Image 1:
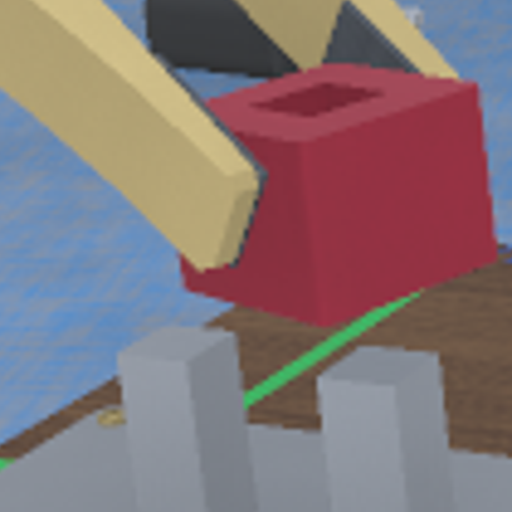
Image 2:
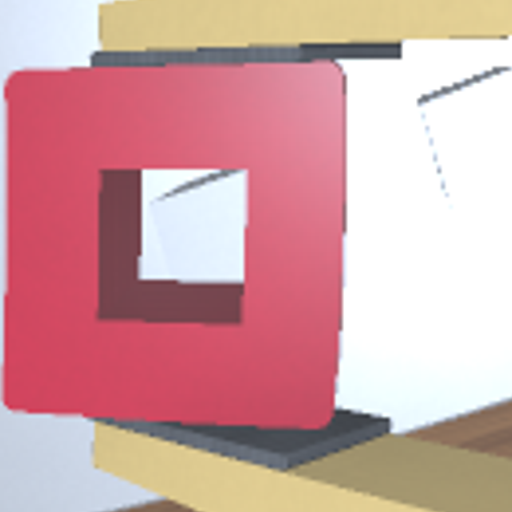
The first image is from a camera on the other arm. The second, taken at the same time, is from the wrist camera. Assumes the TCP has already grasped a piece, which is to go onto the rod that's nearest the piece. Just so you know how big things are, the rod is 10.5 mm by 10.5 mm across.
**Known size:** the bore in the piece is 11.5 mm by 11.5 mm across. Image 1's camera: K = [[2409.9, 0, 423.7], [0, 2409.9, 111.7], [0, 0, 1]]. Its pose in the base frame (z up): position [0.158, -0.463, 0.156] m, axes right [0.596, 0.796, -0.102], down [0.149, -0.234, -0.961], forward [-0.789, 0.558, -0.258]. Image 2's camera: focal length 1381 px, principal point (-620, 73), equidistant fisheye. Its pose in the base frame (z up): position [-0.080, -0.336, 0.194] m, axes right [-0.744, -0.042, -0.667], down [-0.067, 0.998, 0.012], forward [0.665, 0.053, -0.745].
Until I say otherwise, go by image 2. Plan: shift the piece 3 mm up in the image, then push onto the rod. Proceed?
No. That move goes the wrong way. Roll the piece 18° counterclockwise, as seen from its tail end. Shift the piece 3 mm down in the image. Then guide it straight on.
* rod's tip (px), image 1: (377, 365)
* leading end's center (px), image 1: (340, 275)
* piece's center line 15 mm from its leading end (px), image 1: (324, 150)
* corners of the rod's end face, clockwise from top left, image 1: (316, 377), (362, 345), (438, 353), (393, 386)
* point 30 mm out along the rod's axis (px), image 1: (349, 119)
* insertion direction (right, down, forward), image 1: [0.10, 0.96, 0.26]
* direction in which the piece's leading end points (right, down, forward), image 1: [0.12, 0.96, 0.24]
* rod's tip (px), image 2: (212, 238)
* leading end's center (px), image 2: (202, 216)
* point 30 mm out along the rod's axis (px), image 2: (163, 285)
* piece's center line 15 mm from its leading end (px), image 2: (181, 236)
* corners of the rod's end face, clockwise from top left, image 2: (148, 203), (245, 169), (276, 274), (178, 306)
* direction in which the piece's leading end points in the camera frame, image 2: [0.65, -0.01, 0.76]
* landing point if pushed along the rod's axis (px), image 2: (218, 203)
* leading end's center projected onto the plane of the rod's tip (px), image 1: (352, 373)
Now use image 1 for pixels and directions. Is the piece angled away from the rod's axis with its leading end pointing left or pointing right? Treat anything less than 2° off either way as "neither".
neither
